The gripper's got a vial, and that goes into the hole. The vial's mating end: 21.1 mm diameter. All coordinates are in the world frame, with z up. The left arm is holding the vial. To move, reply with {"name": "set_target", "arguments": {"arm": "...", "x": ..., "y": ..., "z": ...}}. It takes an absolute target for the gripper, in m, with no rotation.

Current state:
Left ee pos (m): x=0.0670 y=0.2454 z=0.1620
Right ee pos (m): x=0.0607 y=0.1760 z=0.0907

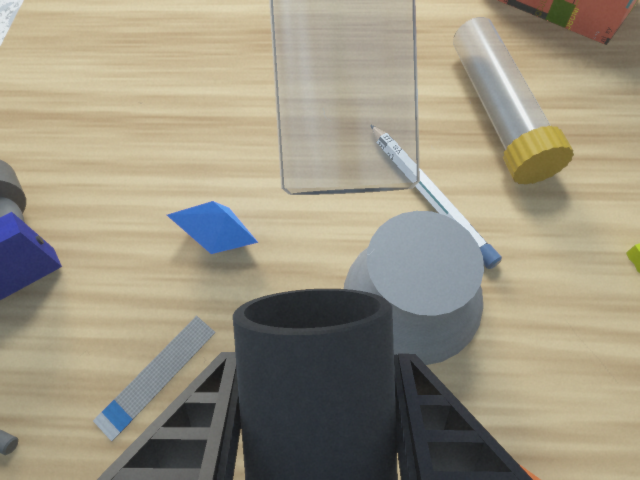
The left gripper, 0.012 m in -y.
{"name": "set_target", "arguments": {"arm": "left", "x": 0.0670, "y": 0.2334, "z": 0.1620}}
